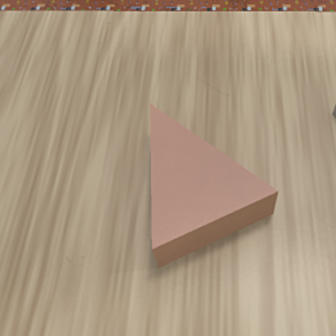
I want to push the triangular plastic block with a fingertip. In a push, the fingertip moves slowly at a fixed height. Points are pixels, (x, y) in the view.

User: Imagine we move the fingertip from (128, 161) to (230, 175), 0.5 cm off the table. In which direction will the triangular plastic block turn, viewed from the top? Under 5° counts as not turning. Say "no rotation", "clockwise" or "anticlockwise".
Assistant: clockwise

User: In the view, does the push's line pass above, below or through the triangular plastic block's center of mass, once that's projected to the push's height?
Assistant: Above it

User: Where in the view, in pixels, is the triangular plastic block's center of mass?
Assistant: (193, 188)

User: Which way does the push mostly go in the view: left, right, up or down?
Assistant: right
